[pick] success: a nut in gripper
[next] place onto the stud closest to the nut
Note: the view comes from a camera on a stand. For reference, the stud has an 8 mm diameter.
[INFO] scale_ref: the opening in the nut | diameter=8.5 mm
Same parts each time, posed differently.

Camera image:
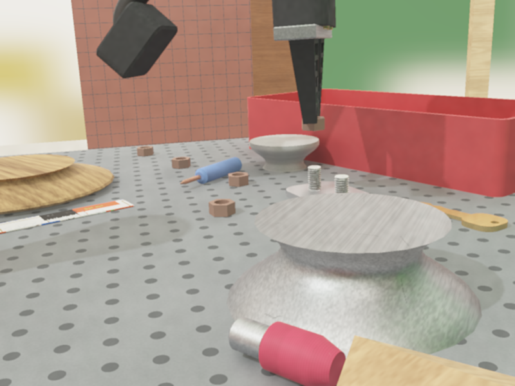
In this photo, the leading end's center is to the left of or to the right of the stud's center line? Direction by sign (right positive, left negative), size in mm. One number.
-0.6
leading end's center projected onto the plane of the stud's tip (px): x=313, y=166

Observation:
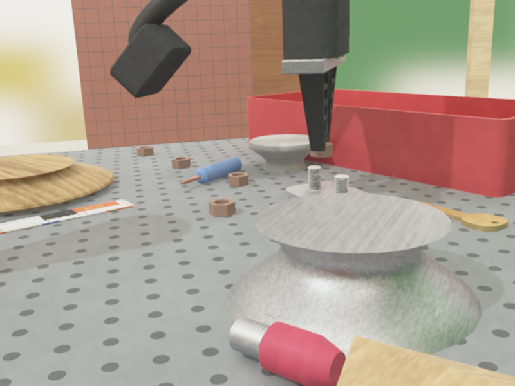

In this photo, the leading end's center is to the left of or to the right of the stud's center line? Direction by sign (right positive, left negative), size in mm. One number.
4.0
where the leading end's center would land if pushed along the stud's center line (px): x=321, y=166

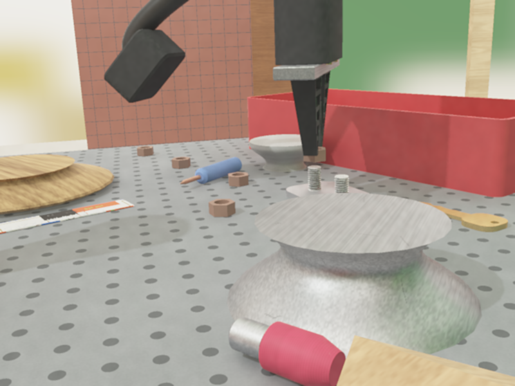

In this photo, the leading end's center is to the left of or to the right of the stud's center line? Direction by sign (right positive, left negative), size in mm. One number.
0.0
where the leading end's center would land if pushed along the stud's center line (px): x=314, y=166

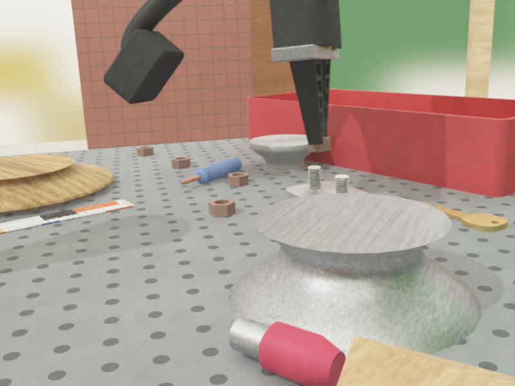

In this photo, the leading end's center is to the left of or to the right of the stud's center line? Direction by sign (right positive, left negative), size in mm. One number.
3.2
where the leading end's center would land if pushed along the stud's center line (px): x=320, y=168
